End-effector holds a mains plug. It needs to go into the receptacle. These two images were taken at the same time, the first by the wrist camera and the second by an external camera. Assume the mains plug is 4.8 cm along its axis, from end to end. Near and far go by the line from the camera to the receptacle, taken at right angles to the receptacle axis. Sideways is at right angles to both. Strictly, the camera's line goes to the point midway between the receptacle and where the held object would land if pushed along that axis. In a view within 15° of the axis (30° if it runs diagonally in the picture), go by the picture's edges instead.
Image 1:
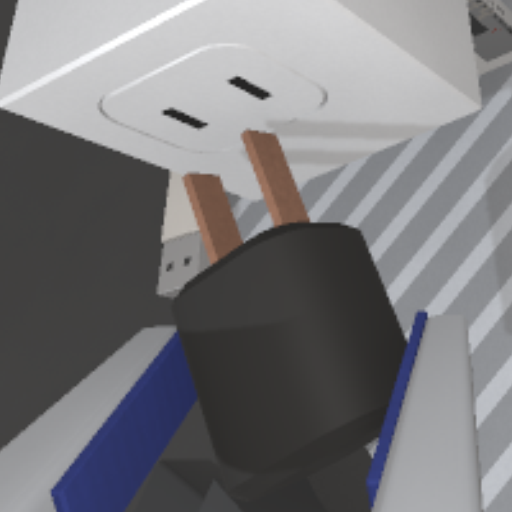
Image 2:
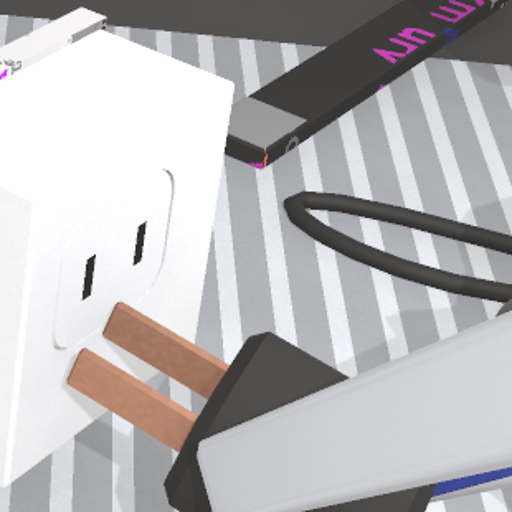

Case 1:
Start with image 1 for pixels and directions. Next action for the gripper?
Swing the mains plug's tail end 19° left, pivoting on its tip. Move the mains plug 2 mm left and 12 mm closer to the camera. Then slide it straight in.
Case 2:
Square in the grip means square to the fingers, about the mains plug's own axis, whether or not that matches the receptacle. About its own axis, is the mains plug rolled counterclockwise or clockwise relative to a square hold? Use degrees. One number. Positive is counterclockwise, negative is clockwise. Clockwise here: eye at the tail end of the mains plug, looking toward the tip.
22
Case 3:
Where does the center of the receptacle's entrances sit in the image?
(217, 103)
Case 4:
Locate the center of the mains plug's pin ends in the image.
(228, 154)
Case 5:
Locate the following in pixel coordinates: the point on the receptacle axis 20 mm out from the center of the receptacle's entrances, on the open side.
(209, 232)
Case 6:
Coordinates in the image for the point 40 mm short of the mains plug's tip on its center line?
(317, 399)
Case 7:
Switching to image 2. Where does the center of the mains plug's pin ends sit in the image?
(92, 340)
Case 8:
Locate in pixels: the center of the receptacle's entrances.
(114, 260)
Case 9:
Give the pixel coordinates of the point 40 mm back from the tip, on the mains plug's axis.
(352, 497)
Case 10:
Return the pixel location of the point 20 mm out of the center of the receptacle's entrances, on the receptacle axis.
(236, 320)
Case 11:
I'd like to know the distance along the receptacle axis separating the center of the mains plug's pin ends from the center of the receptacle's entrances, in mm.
2 mm
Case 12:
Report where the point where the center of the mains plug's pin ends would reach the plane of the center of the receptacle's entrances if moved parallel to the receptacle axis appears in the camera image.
(79, 333)
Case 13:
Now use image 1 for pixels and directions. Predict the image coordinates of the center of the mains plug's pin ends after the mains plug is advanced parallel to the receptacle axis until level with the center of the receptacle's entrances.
(229, 141)
